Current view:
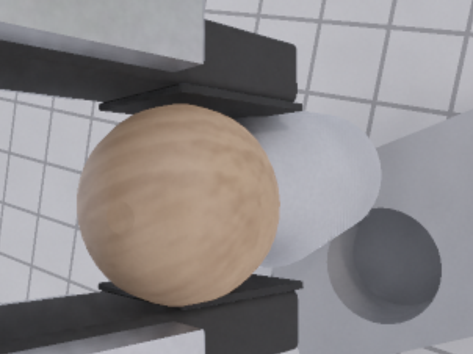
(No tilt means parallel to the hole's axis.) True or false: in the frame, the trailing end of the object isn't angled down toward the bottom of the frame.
False
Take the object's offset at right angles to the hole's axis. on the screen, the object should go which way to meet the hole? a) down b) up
a
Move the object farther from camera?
No
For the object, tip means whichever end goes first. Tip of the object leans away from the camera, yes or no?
Yes
